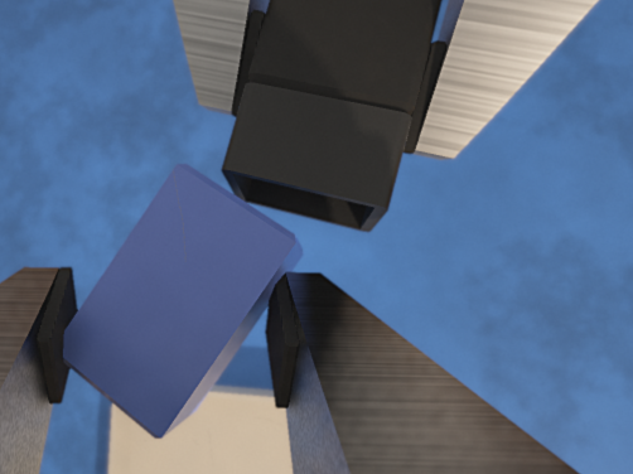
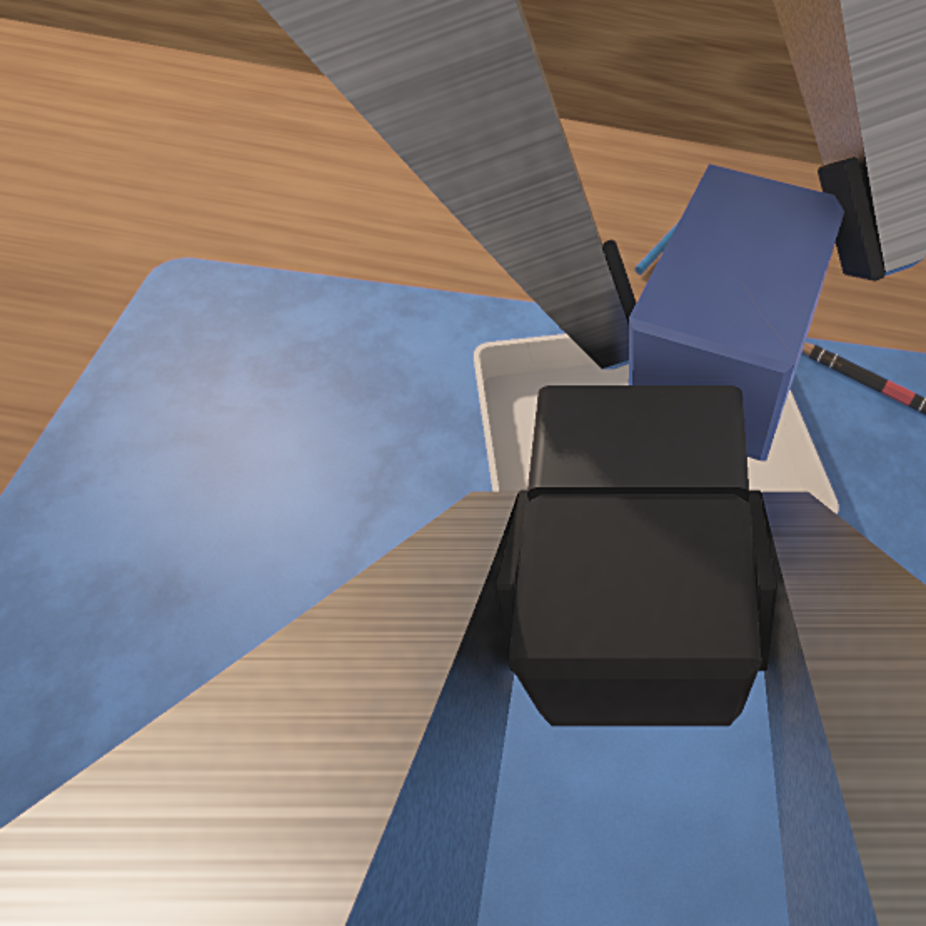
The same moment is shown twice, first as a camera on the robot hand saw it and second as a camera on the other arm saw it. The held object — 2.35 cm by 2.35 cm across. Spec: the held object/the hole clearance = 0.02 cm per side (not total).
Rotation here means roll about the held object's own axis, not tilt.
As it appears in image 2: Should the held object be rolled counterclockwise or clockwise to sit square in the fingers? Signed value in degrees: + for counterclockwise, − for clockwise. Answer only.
17

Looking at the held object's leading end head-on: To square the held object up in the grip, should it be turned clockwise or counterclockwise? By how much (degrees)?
counterclockwise, 17°

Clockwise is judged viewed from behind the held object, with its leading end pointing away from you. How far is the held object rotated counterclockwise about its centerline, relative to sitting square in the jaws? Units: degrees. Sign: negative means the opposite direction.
17

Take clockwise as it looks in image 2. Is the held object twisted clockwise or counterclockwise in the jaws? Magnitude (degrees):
clockwise, 17°
